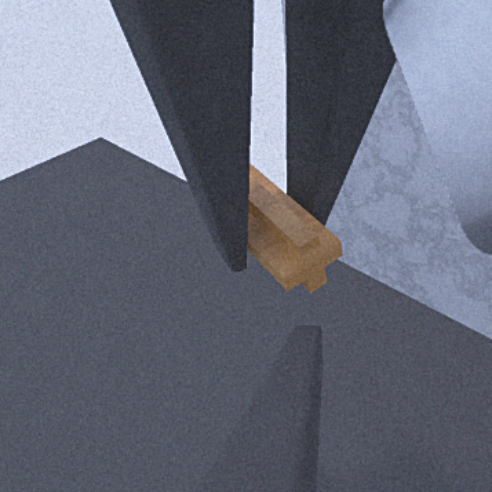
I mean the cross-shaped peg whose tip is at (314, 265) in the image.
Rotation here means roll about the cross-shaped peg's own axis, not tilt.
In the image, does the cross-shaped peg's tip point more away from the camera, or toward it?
toward

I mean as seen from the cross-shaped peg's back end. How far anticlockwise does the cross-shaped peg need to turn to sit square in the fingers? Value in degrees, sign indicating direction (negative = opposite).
+16

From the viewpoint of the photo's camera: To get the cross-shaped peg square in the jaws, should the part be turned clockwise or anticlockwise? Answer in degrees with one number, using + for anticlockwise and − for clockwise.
-16
